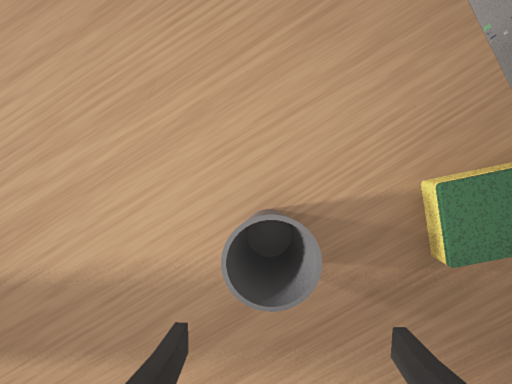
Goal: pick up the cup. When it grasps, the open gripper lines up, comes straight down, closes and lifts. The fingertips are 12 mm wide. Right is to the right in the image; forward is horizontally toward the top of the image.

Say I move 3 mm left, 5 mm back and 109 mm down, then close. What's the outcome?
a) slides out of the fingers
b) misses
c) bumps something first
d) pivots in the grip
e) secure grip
e

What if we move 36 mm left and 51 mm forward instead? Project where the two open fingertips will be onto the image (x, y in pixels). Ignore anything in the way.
[82, 202] and [294, 205]
